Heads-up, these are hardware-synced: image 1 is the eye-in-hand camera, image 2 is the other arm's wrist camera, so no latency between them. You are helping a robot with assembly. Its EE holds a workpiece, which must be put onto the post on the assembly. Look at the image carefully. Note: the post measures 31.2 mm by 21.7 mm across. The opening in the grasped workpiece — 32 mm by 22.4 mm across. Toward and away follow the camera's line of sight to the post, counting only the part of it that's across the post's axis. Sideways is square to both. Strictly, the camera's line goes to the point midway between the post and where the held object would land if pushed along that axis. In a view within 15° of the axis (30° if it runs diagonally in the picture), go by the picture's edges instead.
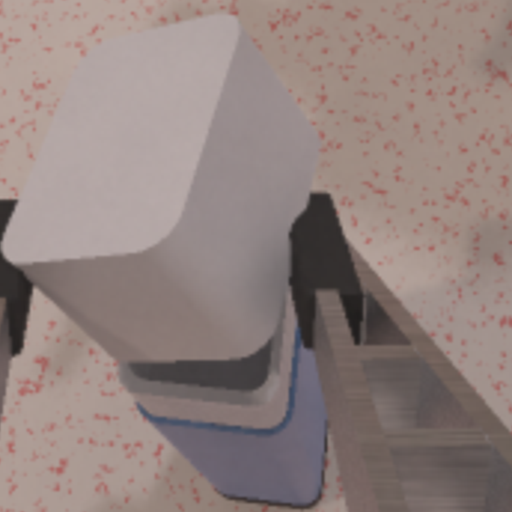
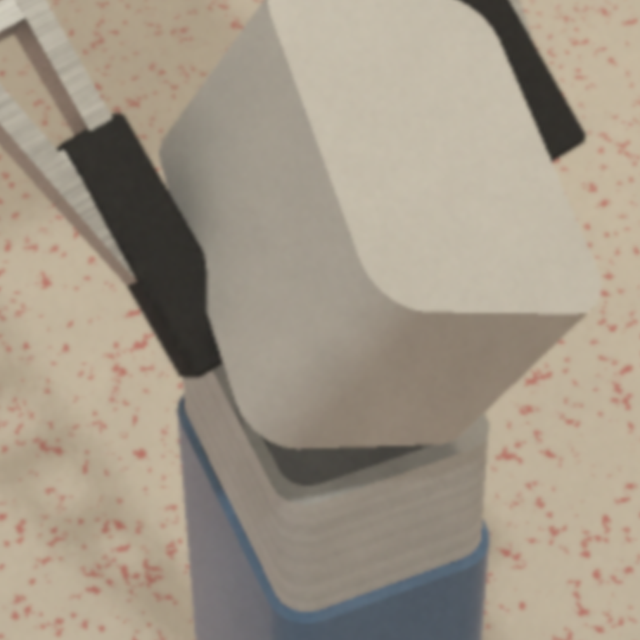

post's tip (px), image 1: (208,284)
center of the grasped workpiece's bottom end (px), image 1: (215,241)
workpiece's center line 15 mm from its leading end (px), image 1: (153,169)
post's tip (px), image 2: (328,358)
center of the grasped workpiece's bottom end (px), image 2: (311,283)
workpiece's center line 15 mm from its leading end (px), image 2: (394,188)
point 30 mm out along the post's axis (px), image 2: (326,127)
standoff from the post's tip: 1.33 cm
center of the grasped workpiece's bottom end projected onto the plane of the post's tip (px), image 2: (313,380)
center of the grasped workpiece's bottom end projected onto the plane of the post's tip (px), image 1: (227,272)
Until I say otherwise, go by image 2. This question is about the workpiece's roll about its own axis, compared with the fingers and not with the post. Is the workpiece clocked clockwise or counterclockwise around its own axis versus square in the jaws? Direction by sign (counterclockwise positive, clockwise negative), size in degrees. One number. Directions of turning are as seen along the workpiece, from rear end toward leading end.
-19.6
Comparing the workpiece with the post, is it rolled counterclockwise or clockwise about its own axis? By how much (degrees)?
2.1° clockwise
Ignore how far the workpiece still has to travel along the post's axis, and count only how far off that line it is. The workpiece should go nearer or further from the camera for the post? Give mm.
Further, 2.7 mm.
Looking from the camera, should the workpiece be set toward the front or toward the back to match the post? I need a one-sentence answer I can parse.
It should be set toward the back.
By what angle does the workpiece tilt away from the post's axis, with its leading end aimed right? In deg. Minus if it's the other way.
-29.0
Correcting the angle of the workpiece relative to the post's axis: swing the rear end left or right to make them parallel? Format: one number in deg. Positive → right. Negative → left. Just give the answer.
-29.0
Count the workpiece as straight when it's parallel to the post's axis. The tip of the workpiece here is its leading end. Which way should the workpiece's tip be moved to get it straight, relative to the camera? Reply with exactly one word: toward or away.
toward
